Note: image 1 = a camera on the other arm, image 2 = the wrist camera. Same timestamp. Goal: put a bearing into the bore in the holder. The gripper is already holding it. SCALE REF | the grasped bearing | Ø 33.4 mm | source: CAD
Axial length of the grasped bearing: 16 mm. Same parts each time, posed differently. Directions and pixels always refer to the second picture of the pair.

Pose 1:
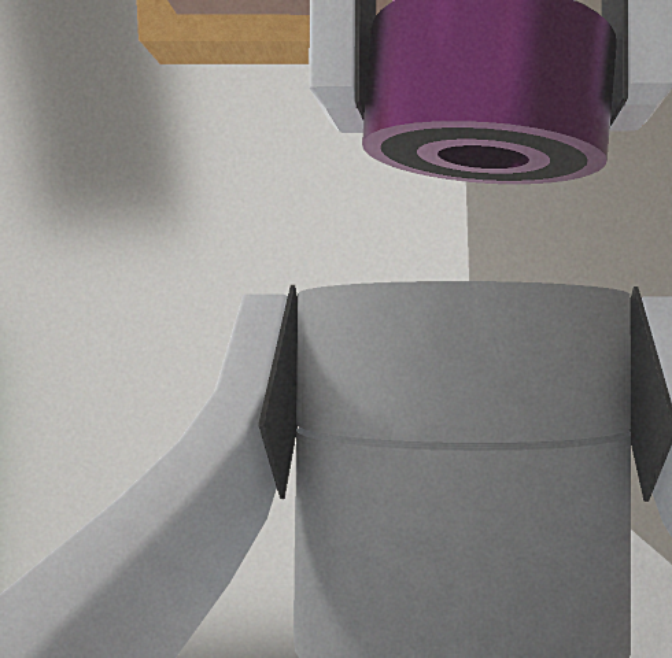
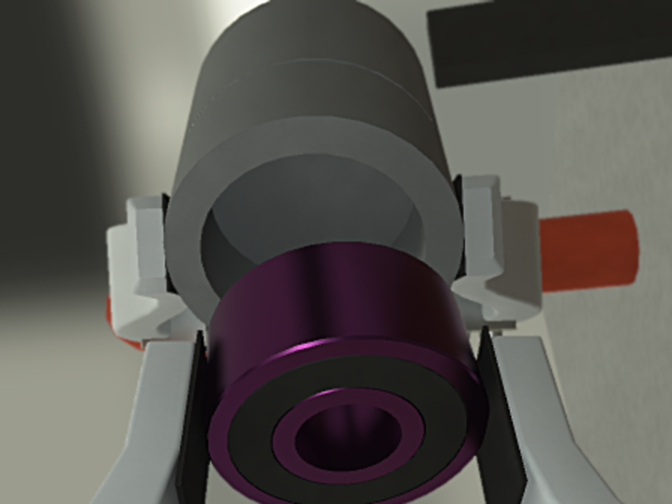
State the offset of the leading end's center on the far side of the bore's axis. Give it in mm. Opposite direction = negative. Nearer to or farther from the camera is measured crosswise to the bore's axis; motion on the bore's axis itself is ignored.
0.2
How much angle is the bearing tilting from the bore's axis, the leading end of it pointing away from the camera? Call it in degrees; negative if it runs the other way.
-2

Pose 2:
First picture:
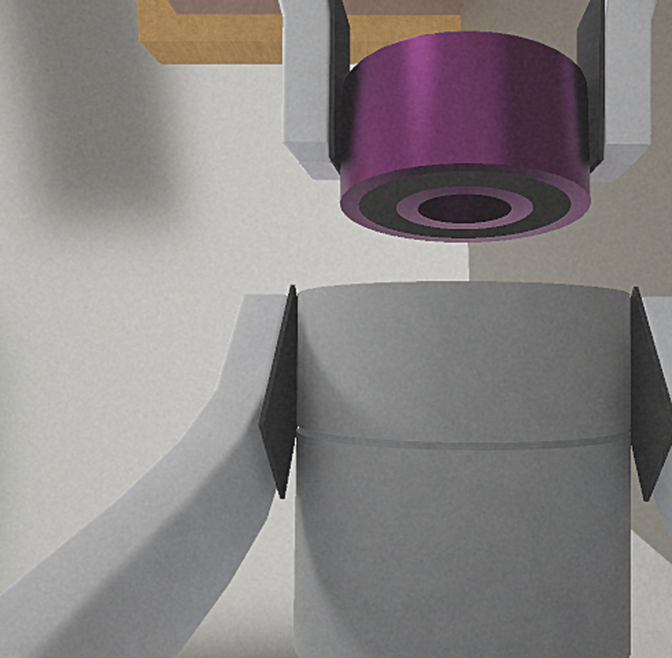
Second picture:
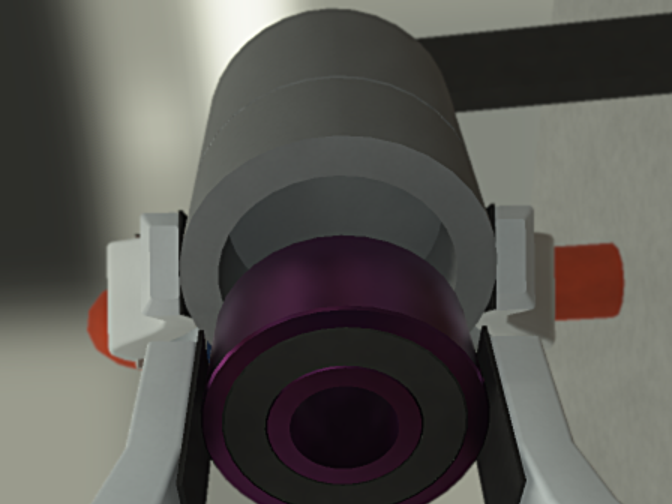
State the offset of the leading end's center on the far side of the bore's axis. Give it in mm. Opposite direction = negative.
2.2
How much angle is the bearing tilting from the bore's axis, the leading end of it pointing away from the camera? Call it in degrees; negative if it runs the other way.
7
